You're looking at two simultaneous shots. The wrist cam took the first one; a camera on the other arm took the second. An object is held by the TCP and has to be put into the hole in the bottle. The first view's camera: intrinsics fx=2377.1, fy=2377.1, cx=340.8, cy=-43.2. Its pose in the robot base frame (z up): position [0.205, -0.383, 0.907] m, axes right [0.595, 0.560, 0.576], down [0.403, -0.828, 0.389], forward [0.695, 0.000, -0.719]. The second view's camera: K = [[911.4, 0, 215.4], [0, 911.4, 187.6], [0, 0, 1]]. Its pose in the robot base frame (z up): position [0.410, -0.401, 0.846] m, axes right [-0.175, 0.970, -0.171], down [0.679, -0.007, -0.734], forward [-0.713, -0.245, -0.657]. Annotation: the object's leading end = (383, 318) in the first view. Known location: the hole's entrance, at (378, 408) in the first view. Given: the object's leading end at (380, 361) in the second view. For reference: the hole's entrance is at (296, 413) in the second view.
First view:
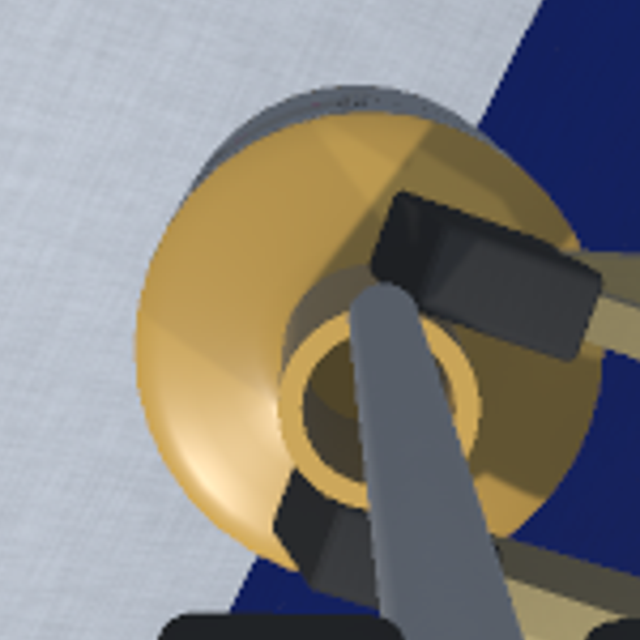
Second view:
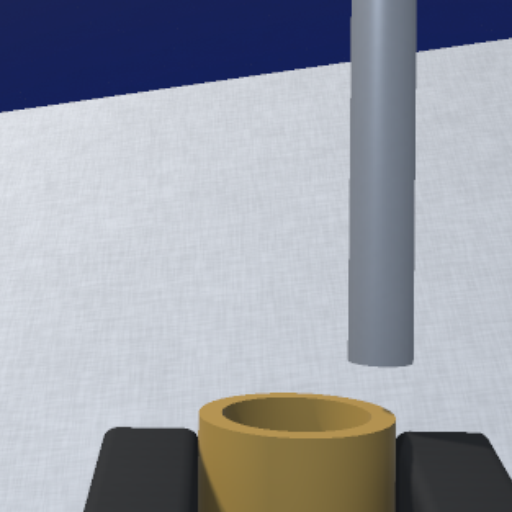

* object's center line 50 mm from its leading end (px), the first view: (407, 431)
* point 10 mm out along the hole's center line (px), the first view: (382, 430)
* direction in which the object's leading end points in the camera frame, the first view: [-0.01, 0.01, 1.00]
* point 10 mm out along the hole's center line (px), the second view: (297, 300)
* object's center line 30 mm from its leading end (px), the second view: (383, 34)
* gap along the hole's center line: 0.0043 m
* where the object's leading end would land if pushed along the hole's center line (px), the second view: (379, 407)
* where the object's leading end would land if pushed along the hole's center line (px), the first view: (382, 311)
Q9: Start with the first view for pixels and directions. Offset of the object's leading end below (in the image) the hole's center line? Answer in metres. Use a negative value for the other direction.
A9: -0.0083
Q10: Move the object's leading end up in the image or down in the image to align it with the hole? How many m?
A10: down, 0.0083 m
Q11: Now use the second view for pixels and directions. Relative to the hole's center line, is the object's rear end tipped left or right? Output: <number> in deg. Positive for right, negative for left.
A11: 0
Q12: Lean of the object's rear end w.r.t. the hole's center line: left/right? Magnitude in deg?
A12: 0°
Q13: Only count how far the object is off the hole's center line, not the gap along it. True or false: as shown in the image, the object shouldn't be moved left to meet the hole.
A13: False
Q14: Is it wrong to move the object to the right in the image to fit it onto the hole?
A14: Yes
